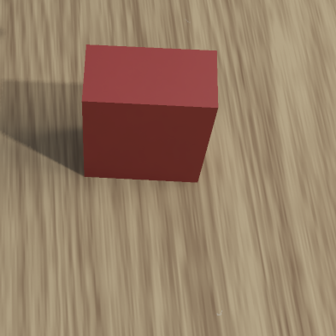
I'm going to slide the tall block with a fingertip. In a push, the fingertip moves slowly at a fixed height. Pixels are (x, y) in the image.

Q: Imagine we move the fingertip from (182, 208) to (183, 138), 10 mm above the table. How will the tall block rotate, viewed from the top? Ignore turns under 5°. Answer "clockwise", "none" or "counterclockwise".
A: counterclockwise
